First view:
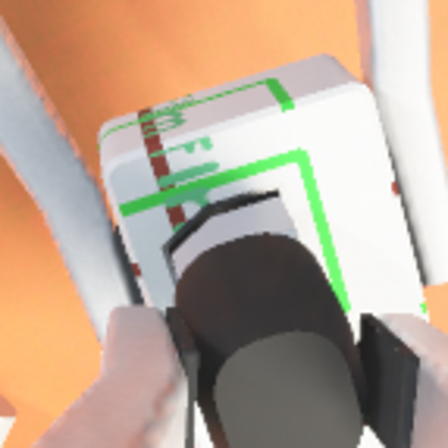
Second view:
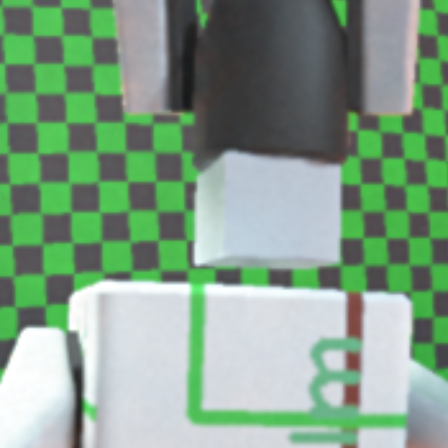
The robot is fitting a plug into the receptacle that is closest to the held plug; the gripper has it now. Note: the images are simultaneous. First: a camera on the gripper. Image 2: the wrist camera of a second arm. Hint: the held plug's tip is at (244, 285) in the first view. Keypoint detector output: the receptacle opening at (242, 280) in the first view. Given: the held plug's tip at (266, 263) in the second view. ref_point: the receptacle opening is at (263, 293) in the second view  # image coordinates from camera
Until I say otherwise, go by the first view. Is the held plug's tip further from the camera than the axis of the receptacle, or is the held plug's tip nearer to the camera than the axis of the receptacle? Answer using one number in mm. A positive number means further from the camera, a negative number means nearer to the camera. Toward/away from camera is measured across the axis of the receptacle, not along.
-1
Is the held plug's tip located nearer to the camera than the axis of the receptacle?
Yes
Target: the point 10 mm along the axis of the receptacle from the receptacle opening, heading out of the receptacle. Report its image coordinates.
(254, 312)
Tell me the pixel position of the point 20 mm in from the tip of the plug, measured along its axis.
(270, 358)
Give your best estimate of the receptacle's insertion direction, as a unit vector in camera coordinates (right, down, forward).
[-0.08, -0.45, 0.89]
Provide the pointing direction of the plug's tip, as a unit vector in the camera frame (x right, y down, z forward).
[-0.08, -0.45, 0.89]
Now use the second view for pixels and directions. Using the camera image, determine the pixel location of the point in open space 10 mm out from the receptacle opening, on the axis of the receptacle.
(265, 208)
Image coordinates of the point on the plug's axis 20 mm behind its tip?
(269, 95)
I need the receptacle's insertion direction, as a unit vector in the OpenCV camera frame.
[-0.03, 0.99, 0.10]
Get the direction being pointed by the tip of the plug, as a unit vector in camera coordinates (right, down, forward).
[-0.03, 1.00, 0.09]
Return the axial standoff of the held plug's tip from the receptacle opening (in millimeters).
3 mm
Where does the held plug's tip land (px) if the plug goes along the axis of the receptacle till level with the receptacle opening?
(265, 292)
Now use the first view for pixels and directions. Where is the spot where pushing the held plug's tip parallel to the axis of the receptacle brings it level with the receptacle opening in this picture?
(240, 275)
